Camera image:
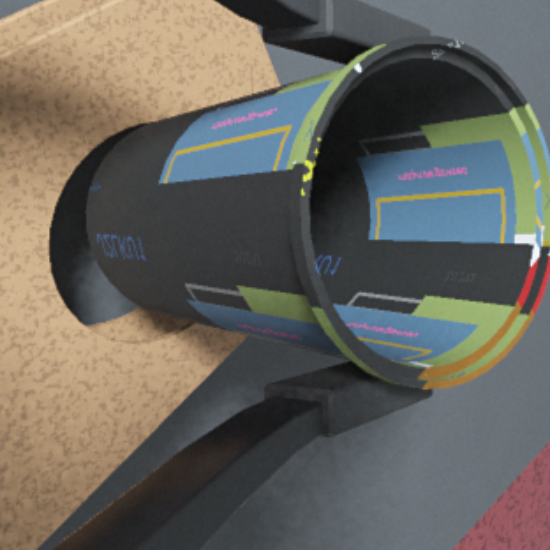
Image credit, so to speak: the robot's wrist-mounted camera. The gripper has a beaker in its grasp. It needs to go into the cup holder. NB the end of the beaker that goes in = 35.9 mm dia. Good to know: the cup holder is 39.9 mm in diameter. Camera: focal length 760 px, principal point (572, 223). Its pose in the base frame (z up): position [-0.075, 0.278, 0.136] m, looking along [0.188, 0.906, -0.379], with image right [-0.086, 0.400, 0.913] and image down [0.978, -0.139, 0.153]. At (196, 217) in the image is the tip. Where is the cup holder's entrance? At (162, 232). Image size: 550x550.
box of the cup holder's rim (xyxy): [49, 122, 249, 342]
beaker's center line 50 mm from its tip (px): (383, 213)
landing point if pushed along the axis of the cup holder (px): (176, 213)
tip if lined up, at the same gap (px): (183, 237)
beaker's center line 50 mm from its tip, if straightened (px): (432, 266)
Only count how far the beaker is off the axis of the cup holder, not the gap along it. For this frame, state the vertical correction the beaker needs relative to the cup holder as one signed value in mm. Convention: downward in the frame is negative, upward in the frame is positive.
-3.9 mm
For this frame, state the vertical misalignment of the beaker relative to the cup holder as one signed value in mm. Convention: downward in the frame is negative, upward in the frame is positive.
+3.9 mm
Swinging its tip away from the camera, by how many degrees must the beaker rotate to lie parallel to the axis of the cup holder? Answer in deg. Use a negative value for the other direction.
-15
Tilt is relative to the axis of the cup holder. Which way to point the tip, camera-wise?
Toward the camera.
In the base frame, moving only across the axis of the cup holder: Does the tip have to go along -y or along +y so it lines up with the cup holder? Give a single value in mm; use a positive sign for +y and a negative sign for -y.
-2.8
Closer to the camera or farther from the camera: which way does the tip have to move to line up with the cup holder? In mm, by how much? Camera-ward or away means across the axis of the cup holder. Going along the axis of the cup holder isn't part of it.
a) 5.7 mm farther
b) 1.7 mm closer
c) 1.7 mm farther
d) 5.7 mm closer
b
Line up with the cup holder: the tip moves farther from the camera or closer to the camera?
closer
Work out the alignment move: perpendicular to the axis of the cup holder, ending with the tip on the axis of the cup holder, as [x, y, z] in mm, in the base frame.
[3.2, -2.8, 0.0]
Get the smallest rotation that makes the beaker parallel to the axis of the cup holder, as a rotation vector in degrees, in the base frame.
[-12, 11, 0]
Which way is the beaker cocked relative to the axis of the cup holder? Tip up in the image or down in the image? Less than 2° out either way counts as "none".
down
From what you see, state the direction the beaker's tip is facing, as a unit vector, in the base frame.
[0.18, 0.20, -0.96]
